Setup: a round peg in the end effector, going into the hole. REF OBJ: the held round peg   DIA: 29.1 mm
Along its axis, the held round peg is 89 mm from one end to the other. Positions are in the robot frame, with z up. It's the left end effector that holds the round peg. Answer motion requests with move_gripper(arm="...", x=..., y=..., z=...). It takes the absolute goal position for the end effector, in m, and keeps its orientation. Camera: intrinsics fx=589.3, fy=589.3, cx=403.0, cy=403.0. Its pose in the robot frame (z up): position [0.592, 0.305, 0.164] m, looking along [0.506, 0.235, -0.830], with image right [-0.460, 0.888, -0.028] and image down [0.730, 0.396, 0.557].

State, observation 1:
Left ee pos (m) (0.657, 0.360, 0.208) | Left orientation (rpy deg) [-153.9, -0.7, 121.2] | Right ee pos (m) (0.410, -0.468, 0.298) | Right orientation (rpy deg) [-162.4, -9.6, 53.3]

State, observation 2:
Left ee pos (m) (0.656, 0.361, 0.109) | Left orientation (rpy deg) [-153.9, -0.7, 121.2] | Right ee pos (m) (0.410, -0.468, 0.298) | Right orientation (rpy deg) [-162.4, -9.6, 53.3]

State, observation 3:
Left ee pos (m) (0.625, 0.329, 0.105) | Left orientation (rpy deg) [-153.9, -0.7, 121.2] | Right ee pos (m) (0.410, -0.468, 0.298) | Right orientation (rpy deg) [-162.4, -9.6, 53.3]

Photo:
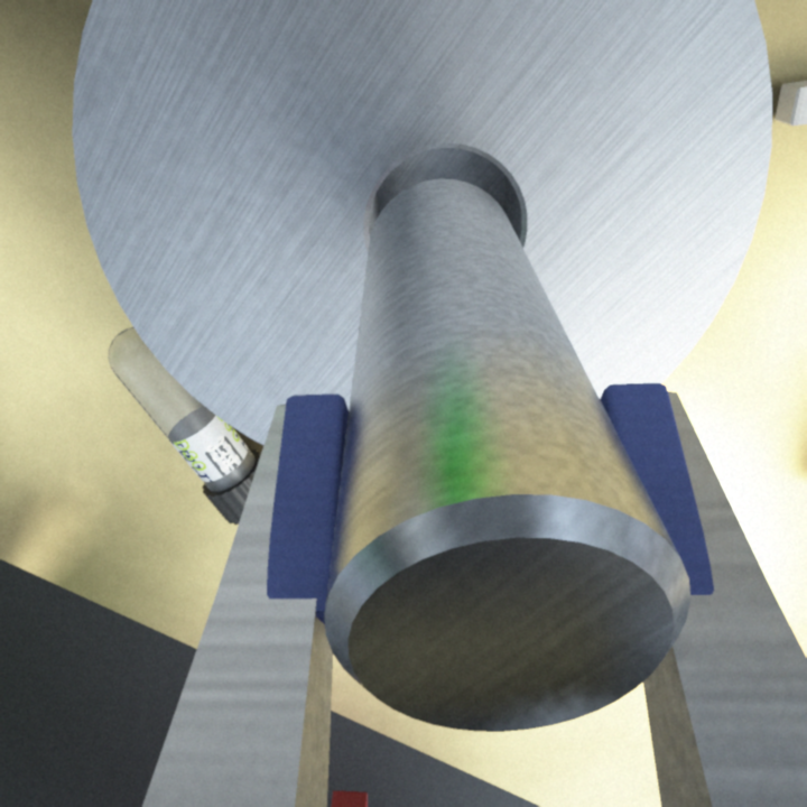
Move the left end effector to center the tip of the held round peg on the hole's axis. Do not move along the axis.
move_gripper(arm="left", x=0.624, y=0.330, z=0.105)
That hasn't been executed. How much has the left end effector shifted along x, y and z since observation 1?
(-0.032, -0.031, -0.103)
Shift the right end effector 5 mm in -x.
move_gripper(arm="right", x=0.405, y=-0.468, z=0.298)
